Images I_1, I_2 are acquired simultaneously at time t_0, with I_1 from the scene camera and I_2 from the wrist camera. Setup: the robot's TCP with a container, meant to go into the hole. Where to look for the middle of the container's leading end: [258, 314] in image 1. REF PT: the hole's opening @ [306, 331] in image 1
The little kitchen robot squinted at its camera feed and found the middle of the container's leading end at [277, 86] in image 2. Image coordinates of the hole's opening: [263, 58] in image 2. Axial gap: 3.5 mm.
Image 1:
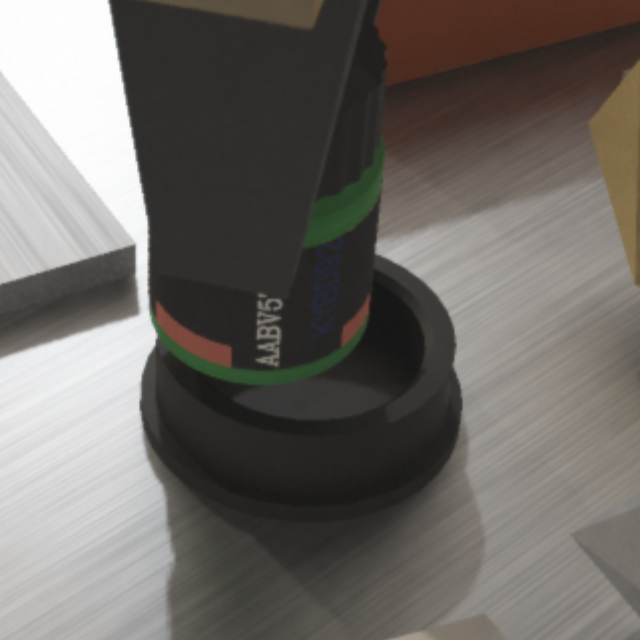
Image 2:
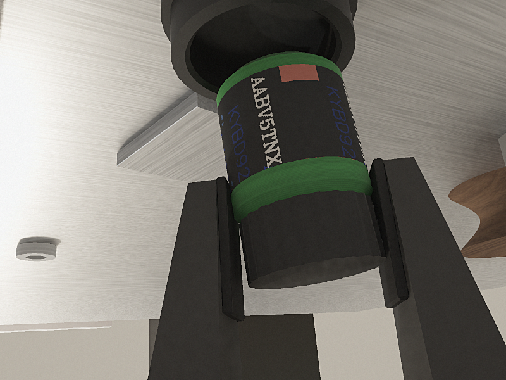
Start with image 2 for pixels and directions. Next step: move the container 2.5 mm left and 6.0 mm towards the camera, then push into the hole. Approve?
Not yet. Tilt the container's rear end 5° left, pivoting on its leading end. Then make that move, and guide it straight in.
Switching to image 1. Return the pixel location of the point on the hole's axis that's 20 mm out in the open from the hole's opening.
[316, 210]
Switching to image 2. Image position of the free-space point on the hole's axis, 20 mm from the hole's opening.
[271, 142]
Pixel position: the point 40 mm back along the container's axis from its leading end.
[314, 259]
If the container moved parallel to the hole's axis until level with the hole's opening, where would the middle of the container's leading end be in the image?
[276, 73]
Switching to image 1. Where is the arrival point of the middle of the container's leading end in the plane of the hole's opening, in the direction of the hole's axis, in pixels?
[257, 335]
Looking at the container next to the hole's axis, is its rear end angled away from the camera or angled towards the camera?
Towards
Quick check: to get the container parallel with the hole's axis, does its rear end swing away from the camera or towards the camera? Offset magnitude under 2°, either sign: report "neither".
Away
